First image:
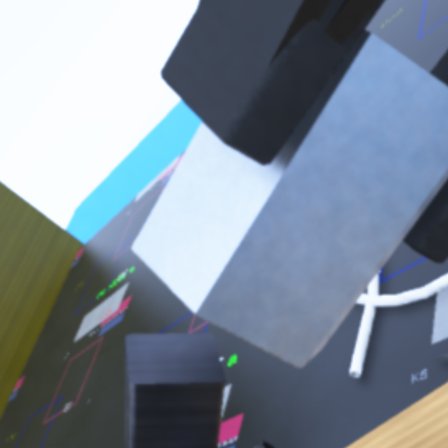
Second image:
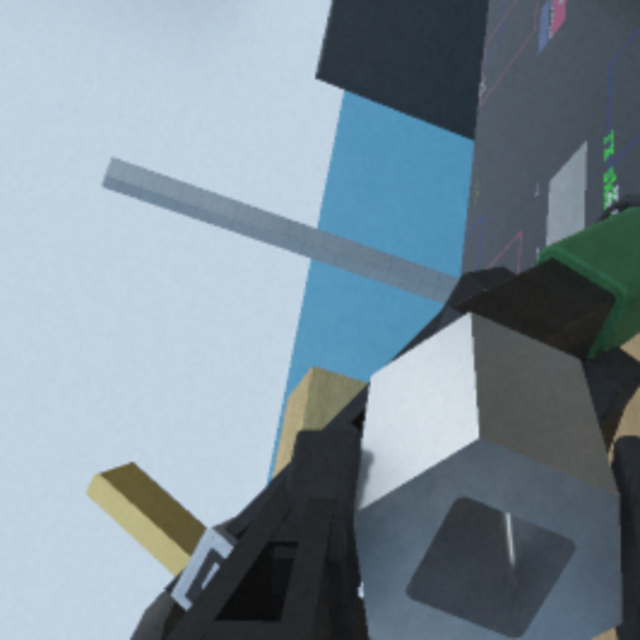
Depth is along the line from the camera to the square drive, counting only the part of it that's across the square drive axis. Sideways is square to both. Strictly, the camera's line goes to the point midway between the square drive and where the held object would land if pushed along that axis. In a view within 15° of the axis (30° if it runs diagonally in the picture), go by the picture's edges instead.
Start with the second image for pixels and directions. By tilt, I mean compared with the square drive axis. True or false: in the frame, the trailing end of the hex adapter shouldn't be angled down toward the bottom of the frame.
True
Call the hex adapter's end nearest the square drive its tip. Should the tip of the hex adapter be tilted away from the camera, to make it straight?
No
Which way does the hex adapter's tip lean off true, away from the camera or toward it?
Away
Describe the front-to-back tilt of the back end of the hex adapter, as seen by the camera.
Leaning toward the camera
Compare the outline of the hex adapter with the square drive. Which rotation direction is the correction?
Counterclockwise
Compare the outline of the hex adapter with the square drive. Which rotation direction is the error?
Clockwise
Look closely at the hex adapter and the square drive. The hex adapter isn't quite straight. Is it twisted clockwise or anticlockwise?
clockwise
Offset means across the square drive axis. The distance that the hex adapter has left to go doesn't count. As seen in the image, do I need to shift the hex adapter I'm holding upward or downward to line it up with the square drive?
upward
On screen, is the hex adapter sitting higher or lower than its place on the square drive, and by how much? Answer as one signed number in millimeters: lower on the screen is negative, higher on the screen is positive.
-6.4 mm
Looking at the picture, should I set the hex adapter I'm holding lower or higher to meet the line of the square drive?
higher
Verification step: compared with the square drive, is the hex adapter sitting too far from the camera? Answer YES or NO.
NO
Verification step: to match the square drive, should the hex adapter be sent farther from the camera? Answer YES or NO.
YES
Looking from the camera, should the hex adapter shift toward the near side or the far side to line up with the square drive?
Far side
